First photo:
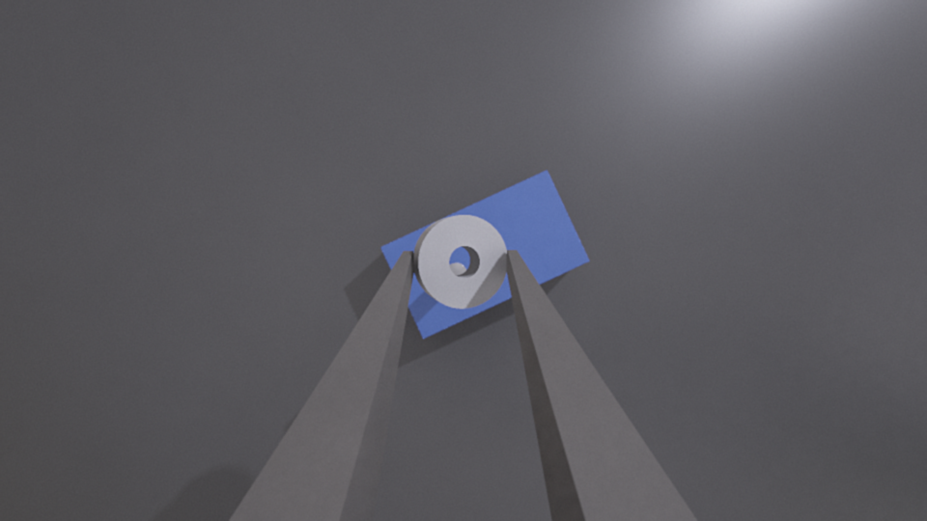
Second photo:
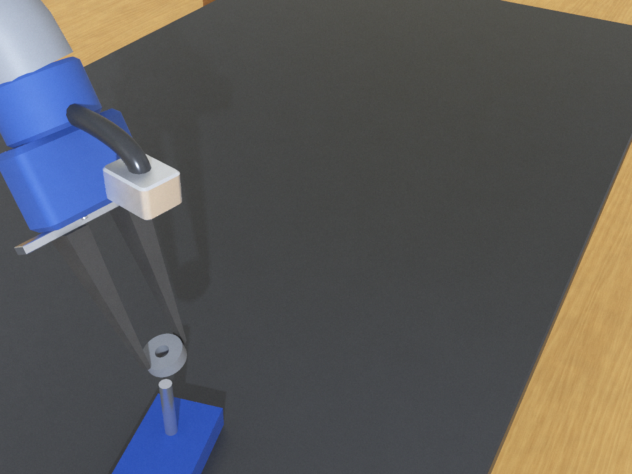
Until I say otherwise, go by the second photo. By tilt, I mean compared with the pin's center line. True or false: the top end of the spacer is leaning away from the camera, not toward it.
False

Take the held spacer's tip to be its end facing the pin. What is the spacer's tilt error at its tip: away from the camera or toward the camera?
The tip is off by 8° away from the camera.

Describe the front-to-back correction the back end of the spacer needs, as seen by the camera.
Leaning away from the camera

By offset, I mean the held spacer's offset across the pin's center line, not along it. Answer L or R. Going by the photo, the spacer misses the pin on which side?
R

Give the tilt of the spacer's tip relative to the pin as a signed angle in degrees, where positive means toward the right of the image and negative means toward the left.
+15°

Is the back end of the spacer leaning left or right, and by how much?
Left, 15°

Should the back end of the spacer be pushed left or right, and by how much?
Right, 15°

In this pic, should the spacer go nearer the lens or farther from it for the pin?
Farther
